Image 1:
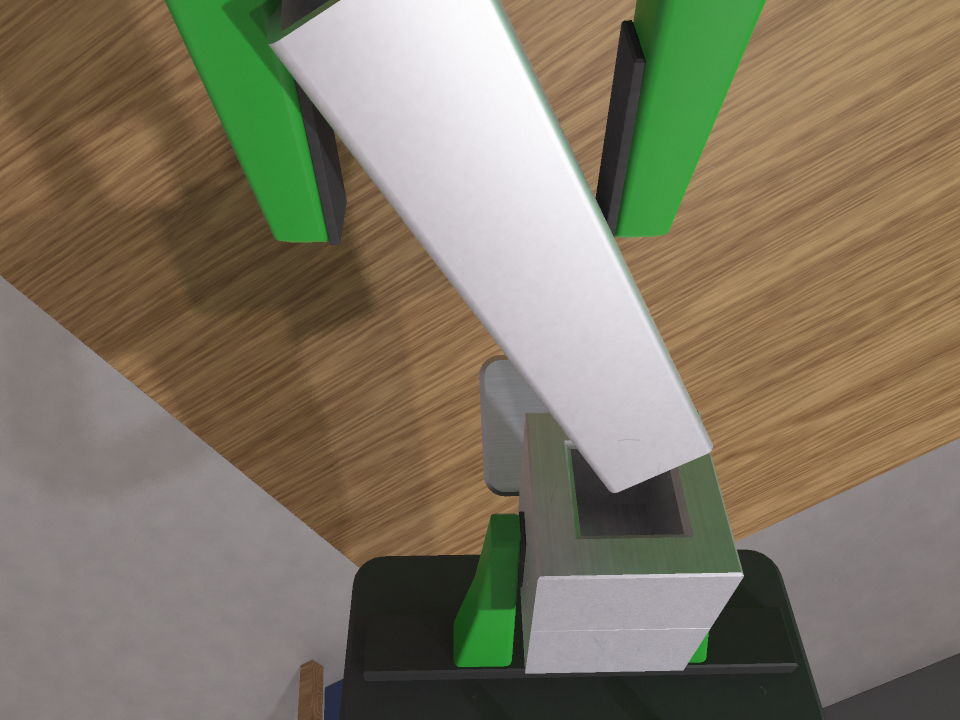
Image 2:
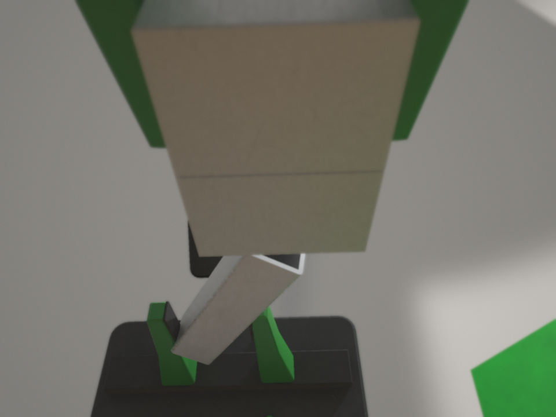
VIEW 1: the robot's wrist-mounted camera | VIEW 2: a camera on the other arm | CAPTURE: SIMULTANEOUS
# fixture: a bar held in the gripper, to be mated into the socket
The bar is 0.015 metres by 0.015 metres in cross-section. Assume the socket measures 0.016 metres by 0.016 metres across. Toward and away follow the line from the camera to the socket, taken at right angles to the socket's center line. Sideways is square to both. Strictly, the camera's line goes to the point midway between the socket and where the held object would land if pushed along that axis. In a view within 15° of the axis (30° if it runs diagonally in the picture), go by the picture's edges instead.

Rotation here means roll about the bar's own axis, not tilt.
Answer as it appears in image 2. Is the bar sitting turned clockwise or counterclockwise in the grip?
Clockwise
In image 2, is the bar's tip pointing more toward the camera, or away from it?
Toward
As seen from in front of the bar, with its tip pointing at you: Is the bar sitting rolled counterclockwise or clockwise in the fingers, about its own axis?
Clockwise
